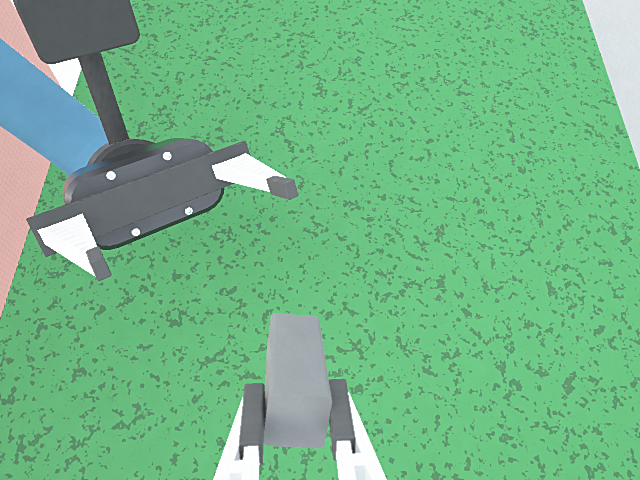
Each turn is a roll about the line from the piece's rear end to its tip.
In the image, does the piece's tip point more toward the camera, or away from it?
Away
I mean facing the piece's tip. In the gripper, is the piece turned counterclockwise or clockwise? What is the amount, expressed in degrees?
Counterclockwise, 8°
